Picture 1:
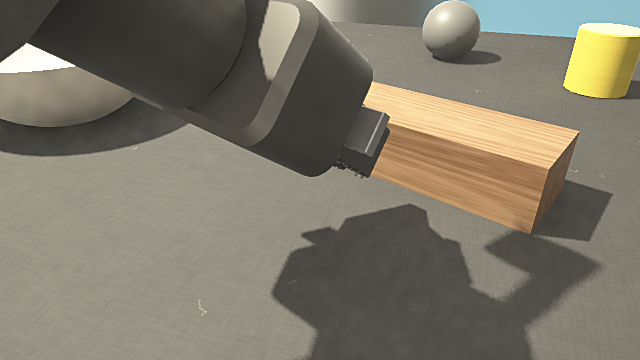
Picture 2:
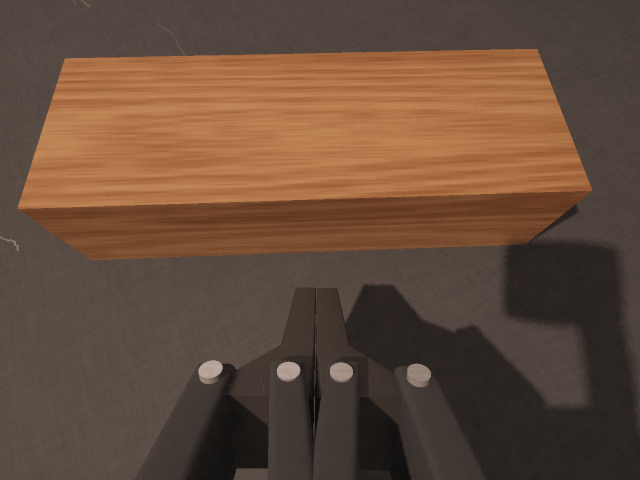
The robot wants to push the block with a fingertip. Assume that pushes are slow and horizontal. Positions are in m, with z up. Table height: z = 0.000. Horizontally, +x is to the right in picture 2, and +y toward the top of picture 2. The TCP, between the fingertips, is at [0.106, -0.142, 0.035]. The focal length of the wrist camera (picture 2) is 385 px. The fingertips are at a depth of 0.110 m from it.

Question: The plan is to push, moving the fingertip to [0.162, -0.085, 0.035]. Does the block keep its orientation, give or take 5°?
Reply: No

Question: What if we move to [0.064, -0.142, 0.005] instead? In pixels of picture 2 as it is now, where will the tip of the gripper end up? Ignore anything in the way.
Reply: [198, 338]
